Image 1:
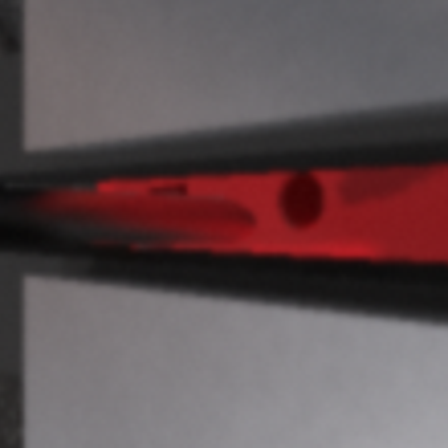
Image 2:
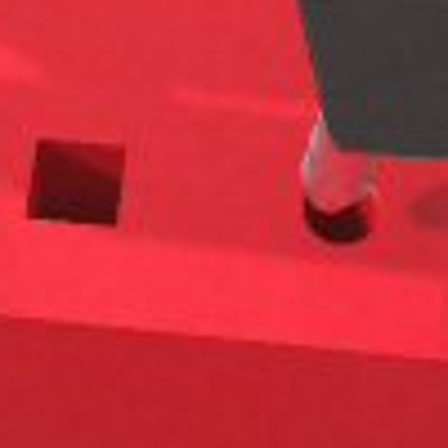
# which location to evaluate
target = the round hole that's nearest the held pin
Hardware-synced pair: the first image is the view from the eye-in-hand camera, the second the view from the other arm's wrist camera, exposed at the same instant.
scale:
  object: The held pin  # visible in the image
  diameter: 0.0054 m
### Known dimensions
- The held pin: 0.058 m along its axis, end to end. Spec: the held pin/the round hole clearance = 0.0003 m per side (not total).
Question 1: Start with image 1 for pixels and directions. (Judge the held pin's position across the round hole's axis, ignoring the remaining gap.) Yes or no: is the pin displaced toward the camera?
No

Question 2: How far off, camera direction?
1.2 mm too far from the camera.

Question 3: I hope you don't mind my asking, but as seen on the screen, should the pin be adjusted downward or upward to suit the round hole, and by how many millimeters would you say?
Upward, 2.5 mm

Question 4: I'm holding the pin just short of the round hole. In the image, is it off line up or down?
down

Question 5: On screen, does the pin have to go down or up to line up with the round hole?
Up

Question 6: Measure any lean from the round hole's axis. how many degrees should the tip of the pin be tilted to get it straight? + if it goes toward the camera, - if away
+5°
